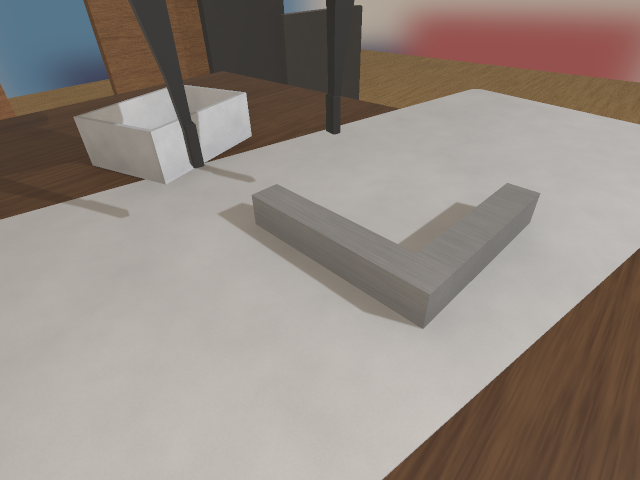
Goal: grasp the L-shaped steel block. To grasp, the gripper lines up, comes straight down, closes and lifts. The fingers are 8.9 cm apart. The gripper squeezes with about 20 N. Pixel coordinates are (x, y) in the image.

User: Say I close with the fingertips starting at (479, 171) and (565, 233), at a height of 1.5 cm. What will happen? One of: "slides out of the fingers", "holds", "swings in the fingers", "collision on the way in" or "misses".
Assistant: slides out of the fingers
